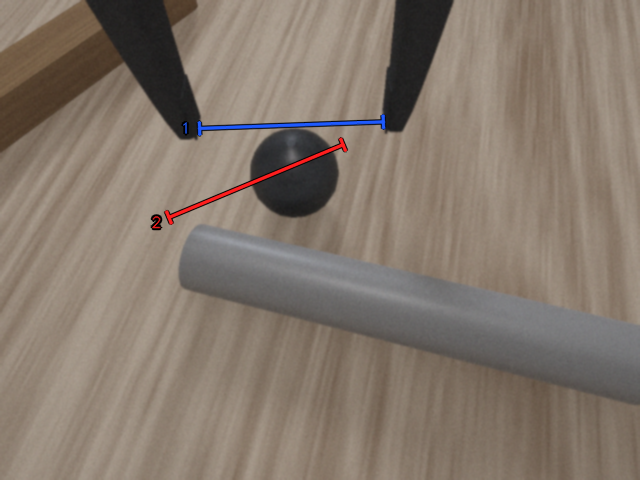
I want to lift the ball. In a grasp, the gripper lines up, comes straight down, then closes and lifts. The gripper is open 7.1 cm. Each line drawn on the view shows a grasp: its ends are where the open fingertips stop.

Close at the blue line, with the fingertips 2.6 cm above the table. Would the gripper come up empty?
Yes.
